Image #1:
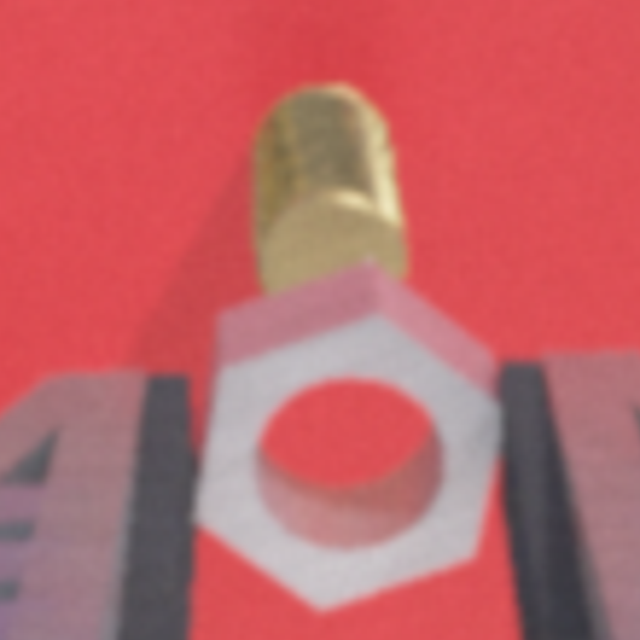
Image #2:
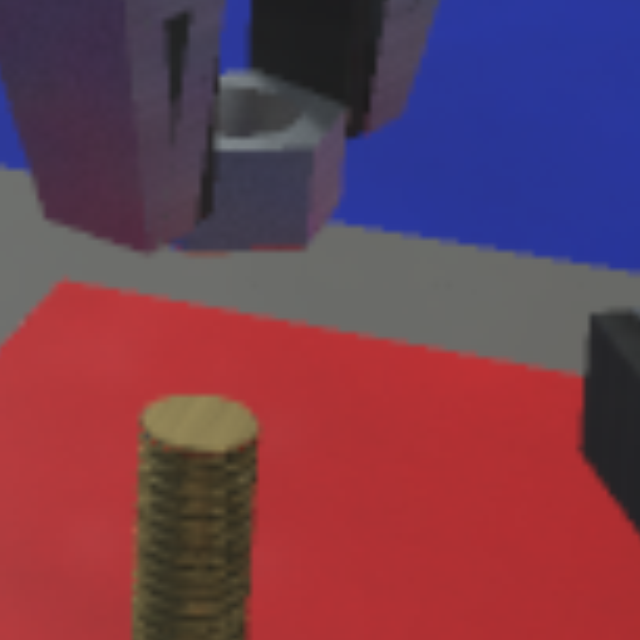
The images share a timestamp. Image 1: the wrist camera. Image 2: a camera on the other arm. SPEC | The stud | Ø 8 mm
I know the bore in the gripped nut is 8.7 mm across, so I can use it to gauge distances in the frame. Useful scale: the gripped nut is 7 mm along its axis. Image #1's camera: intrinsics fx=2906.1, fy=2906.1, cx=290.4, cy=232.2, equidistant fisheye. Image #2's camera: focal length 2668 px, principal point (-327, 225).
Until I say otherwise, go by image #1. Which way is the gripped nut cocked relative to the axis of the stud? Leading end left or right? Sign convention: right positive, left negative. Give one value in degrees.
-1
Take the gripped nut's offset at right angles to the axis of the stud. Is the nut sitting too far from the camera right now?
Yes
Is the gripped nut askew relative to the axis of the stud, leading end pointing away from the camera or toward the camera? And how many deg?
0 degrees
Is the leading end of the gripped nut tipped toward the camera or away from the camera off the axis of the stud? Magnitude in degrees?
0 degrees
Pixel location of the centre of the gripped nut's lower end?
(341, 402)
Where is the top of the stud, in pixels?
(331, 265)
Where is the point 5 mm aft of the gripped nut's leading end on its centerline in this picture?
(347, 448)
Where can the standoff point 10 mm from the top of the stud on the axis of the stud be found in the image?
(337, 341)
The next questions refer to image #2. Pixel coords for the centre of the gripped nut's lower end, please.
(221, 211)
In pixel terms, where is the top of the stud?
(199, 420)
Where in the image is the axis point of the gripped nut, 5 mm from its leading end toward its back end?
(226, 137)
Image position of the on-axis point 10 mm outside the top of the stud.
(206, 282)
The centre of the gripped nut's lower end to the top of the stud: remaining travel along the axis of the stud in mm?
15.2 mm
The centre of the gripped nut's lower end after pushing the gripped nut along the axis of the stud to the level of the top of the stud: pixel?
(210, 424)
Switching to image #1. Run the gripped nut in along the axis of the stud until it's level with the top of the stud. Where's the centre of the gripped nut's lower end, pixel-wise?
(331, 281)
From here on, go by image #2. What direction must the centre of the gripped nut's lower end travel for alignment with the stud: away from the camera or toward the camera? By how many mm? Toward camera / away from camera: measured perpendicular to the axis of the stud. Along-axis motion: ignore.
Away, 0.5 mm
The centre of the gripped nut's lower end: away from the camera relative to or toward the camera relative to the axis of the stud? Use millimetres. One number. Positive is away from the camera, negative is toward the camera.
-0.5
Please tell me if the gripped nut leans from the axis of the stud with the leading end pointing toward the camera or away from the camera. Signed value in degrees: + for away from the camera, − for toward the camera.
-1
